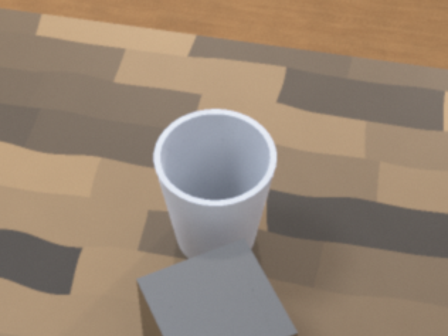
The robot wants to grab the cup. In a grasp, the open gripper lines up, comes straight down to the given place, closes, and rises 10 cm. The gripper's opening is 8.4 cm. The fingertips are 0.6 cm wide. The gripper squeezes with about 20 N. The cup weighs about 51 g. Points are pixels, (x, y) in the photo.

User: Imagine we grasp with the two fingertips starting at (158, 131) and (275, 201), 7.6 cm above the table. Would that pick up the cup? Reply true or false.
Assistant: true
